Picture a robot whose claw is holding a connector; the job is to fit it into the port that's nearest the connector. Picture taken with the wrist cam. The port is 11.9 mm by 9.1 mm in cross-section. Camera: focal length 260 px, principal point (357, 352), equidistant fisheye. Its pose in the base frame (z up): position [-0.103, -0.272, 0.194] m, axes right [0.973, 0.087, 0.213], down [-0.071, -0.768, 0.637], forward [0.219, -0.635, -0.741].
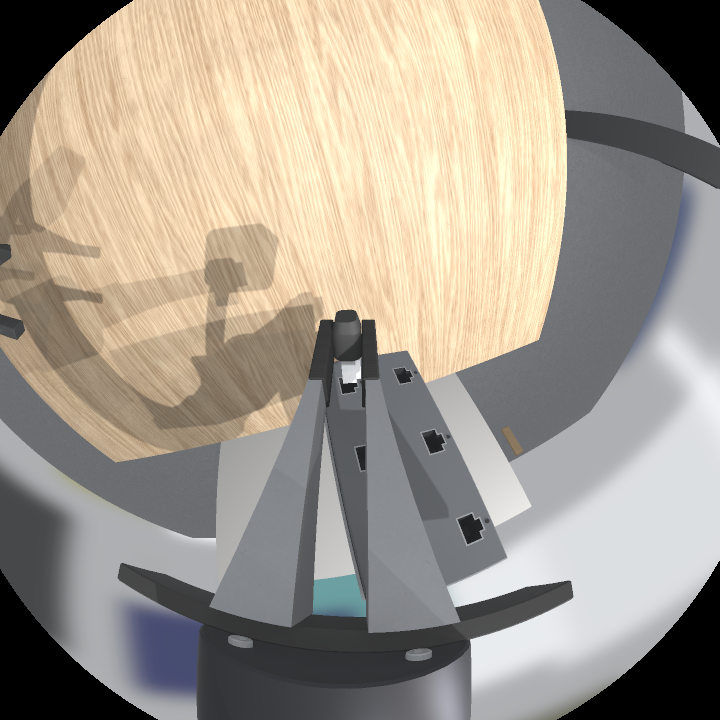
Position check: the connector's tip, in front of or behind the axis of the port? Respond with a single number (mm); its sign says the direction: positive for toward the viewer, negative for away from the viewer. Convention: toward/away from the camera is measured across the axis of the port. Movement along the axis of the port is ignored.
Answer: 4

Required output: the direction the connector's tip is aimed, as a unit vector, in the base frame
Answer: [0.10, -0.99, 0.13]

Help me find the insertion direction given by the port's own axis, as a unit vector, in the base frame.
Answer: [0.10, -1.00, 0.00]

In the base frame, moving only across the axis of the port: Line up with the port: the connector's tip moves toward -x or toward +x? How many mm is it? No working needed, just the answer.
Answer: -x, 1 mm

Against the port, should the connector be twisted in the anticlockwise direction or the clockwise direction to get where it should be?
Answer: anticlockwise

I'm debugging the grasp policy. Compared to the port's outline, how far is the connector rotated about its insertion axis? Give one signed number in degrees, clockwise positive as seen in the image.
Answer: 13°

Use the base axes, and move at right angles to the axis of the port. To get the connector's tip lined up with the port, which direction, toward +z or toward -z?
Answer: -z

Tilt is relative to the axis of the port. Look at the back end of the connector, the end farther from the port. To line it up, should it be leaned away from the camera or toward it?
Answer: Toward it

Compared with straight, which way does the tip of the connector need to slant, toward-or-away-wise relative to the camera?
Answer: Away from the camera
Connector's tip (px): (350, 376)
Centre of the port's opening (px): (346, 384)
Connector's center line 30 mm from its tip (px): (346, 323)
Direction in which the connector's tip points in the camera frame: [0.04, 0.83, 0.56]
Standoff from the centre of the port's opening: 11 mm
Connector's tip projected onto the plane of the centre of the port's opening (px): (350, 389)
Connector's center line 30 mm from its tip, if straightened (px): (348, 327)
